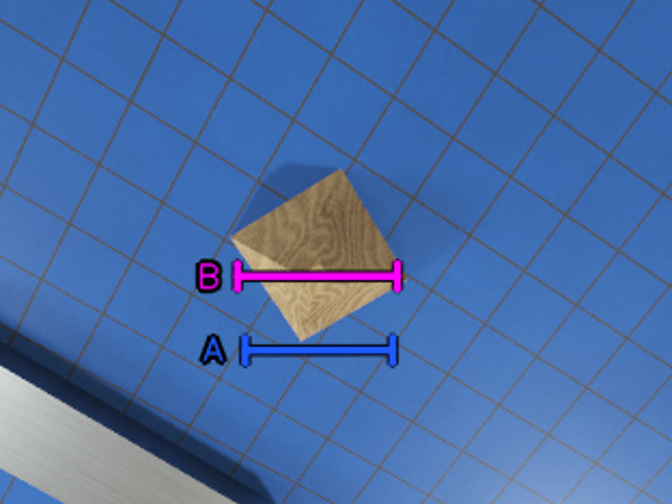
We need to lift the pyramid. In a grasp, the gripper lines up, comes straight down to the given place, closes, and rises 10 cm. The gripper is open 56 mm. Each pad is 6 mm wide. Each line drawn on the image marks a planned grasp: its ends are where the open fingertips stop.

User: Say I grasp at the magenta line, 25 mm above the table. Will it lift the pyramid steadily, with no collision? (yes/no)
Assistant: no
